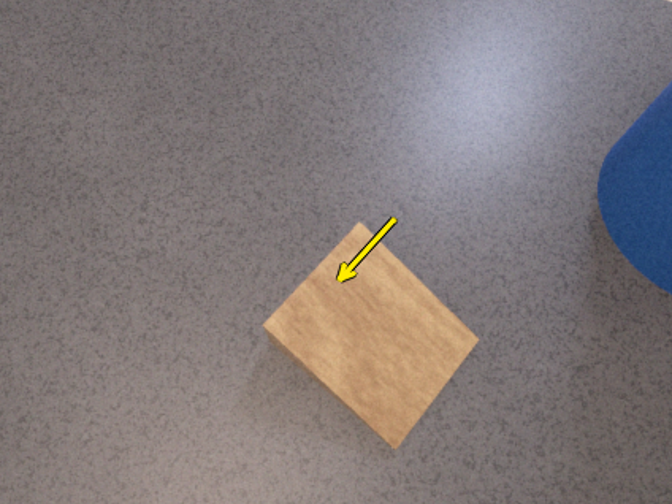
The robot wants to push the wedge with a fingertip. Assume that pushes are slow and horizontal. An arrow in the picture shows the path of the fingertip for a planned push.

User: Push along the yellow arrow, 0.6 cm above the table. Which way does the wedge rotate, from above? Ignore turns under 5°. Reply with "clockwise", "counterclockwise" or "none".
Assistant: counterclockwise
